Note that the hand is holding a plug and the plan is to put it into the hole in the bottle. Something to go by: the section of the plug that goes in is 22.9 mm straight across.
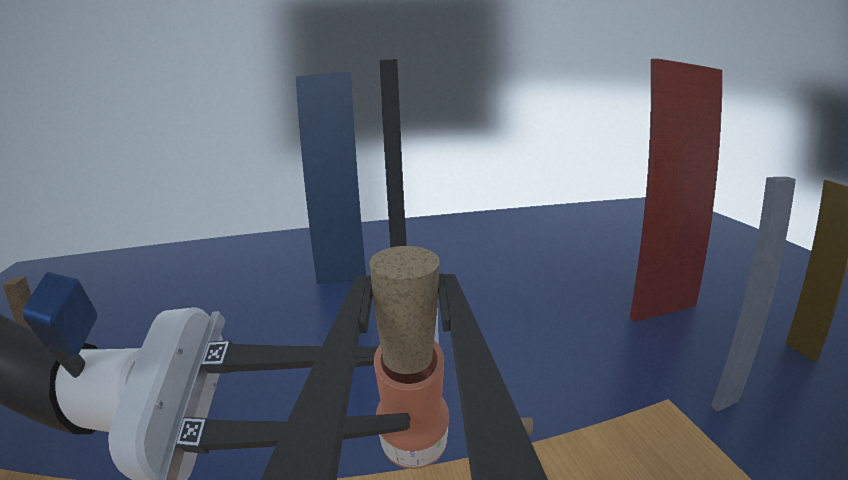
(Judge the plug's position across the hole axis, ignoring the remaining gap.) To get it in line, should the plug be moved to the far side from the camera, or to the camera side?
To the far side from the camera, 4 mm.
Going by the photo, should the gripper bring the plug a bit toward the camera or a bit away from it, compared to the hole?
A bit away from the camera, 4 mm.
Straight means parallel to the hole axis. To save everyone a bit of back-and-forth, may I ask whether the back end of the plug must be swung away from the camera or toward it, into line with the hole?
Toward
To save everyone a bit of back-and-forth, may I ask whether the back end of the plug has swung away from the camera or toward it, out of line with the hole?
Away
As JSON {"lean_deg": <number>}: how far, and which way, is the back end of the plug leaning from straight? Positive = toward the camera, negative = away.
{"lean_deg": -17}
